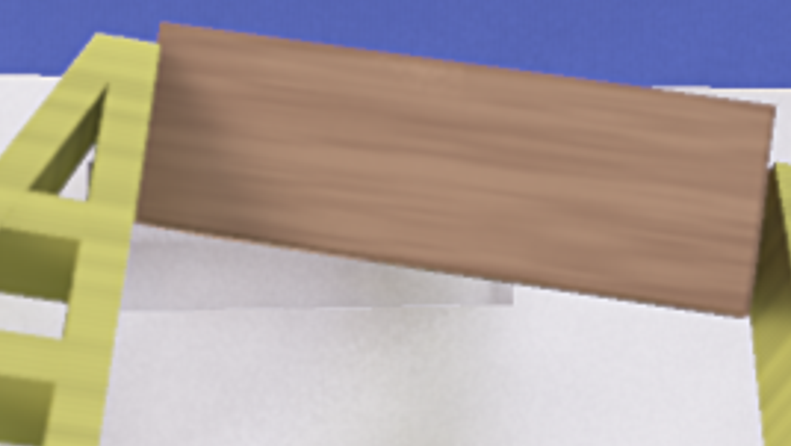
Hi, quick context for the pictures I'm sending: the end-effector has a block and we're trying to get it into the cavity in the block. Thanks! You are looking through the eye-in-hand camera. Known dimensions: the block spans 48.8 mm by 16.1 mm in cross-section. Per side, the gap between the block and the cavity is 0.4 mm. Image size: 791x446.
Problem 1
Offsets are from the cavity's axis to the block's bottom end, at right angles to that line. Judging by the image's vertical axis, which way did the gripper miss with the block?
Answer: Up
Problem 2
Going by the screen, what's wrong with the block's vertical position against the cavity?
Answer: It's high
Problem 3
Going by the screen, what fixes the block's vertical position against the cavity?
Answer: Bring it lower
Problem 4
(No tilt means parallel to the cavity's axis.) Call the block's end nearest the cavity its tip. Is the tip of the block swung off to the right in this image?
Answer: Yes.
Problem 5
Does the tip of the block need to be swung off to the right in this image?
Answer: No.
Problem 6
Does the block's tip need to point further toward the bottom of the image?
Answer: No
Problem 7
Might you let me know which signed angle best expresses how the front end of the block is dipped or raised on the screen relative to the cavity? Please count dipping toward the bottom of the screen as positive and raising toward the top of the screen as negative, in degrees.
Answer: +2°
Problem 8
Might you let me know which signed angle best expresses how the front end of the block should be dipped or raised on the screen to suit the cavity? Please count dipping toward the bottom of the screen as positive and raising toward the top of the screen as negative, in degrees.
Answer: -2°
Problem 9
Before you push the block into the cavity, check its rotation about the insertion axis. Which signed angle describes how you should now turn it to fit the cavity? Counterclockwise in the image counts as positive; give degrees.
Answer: +10°
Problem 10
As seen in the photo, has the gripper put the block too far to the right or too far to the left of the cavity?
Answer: It has put it too far to the right.
